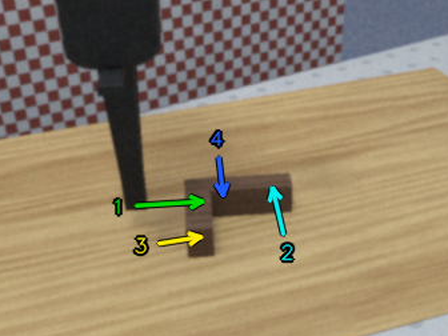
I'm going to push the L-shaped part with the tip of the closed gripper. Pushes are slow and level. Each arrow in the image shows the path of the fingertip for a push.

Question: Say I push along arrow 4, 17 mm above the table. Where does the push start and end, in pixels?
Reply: From (218, 158) to (223, 195)

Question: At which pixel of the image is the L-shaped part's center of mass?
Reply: (224, 205)

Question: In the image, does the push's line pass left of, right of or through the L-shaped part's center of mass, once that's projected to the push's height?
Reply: Through it

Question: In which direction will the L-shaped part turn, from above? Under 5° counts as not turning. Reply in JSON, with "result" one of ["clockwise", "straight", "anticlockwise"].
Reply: {"result": "straight"}
